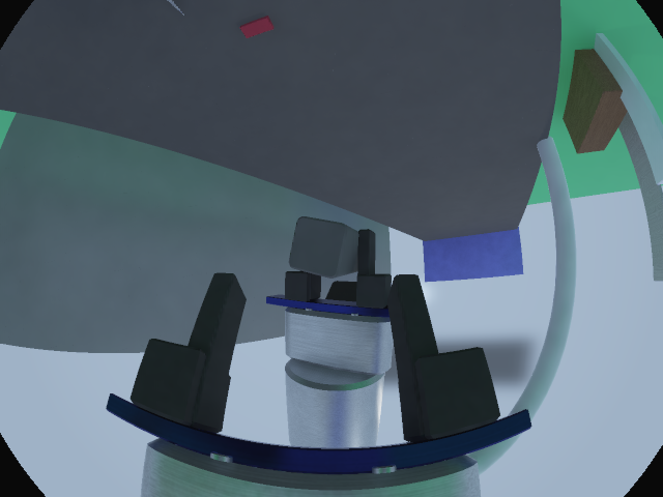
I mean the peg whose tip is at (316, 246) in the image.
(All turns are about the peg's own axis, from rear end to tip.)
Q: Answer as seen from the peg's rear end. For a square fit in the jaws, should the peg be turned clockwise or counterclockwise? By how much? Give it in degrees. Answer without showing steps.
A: clockwise, 12 deg
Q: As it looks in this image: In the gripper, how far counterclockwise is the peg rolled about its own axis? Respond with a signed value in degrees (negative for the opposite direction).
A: -12
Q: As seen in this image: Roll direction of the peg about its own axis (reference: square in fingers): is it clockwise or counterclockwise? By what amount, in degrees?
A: clockwise, 12 deg
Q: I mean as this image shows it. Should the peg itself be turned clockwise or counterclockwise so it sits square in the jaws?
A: counterclockwise
